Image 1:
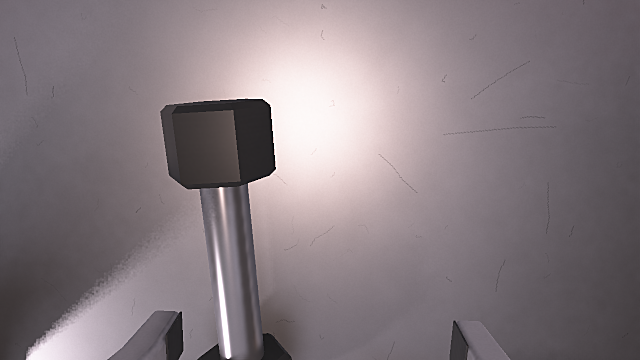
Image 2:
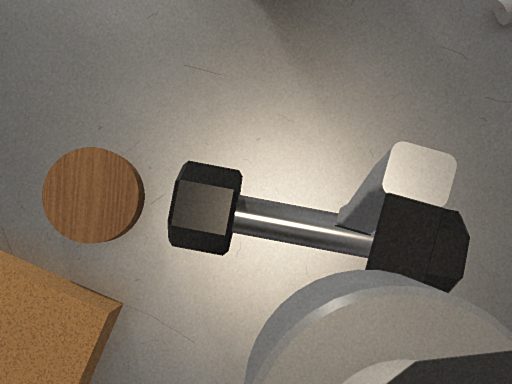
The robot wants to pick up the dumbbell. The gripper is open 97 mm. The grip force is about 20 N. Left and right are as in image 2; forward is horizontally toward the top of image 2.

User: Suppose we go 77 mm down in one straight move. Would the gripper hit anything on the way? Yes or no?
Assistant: Yes
